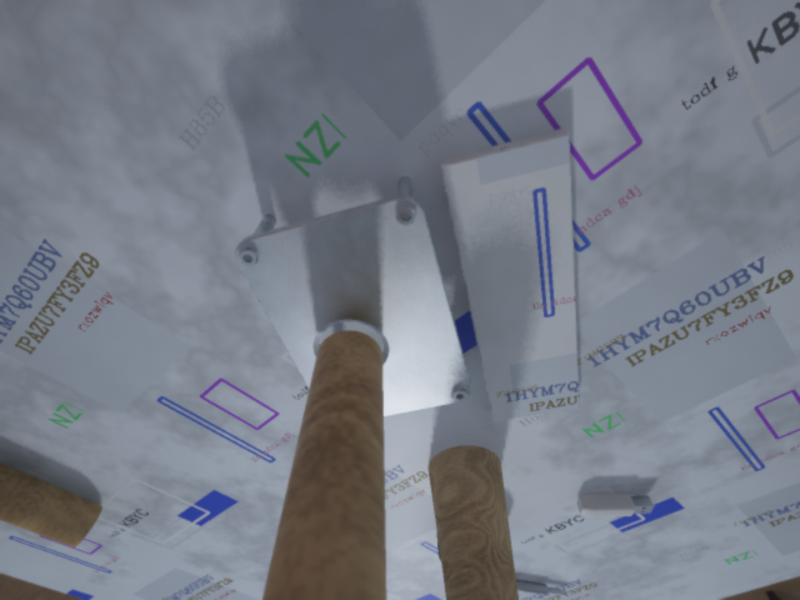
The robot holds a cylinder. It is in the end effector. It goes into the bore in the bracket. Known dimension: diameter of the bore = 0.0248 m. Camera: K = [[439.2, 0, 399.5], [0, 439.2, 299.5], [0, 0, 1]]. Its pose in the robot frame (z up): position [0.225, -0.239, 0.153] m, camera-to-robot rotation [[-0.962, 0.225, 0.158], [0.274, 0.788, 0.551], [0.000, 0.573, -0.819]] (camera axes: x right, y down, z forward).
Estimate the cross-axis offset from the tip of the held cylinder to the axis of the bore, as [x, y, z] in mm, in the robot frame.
[0.1, 0.2, 0.0]
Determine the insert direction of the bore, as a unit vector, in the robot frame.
[0.00, 0.00, -1.00]
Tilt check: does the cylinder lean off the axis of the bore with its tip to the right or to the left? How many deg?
1° left
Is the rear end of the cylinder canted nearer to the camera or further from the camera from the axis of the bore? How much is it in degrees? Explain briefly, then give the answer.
Tip at [350, 358]
50 mm back along its center line: [339, 464]
If it were straight, that would be at [333, 482]
The difference has a component of 16.1 px nearer to the camera
At about 2.17 px/mm, that's 16.1 / 2.17 = 7.4 mm
Its rear end leans asin(7.4 / 50) = 9° that way, so its tip points further from the camera
Final answer: 9° nearer
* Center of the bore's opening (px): [351, 349]
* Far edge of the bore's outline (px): [348, 372]
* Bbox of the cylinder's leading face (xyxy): [316, 330, 382, 385]
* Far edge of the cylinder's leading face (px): [346, 384]
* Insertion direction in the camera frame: [0.00, -0.57, 0.82]
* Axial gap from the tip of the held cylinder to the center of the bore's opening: 5.2 mm
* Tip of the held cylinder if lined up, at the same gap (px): [350, 359]
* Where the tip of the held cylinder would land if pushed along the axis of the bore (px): [351, 349]
